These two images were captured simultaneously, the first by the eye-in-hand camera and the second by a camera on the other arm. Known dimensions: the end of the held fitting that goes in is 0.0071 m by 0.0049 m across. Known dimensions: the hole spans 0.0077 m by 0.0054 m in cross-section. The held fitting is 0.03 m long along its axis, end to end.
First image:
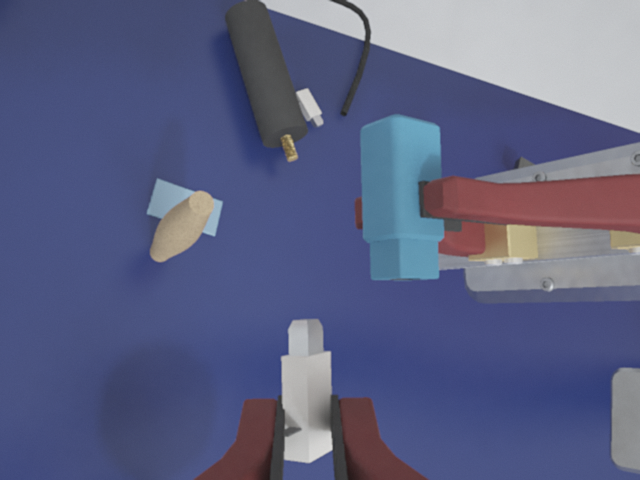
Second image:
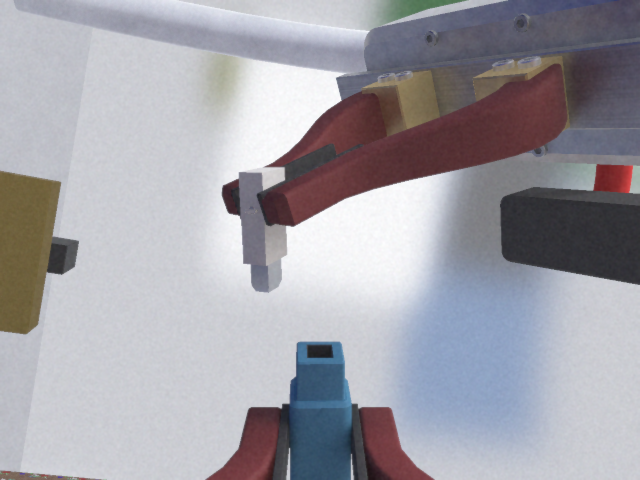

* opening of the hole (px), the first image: x=405, y=279
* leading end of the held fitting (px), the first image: x=305, y=319
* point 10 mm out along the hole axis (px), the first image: x=406, y=322
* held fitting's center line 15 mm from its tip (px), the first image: x=307, y=386
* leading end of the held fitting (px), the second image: x=267, y=289
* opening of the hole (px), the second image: x=319, y=351
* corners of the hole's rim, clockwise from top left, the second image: x=307, y=344, x=331, y=344, x=332, y=357, x=307, y=357
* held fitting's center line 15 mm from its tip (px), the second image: x=264, y=230
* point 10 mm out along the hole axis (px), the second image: x=319, y=307
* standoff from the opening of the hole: 9 mm
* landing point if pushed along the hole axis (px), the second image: x=267, y=322
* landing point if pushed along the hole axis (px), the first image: x=305, y=280

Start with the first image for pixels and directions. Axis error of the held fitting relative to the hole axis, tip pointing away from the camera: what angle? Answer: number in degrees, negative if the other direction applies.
-2.1

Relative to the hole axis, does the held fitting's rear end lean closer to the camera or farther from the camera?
farther

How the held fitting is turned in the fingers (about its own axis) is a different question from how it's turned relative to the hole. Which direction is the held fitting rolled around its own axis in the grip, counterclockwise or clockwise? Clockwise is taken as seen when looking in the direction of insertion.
counterclockwise

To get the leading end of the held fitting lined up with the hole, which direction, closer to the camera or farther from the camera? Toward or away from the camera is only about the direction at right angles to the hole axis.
farther

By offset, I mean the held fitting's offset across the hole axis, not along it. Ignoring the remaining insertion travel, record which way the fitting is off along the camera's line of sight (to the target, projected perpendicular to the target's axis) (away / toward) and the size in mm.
Toward, 3 mm

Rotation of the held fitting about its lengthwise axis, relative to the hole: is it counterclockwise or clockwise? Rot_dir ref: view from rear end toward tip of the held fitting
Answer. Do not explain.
clockwise

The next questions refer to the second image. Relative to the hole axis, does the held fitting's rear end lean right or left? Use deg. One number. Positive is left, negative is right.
1.4

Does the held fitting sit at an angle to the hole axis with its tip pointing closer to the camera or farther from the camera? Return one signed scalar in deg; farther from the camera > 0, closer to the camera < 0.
1.7

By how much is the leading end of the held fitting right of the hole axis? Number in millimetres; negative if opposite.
-12

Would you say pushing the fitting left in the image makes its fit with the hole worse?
Yes
